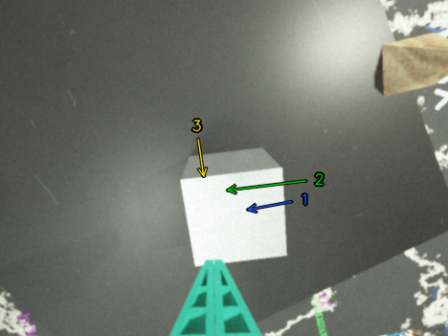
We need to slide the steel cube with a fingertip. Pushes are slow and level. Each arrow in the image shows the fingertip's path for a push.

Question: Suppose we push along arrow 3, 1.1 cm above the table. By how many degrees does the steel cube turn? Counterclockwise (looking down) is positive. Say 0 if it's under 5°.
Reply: 11
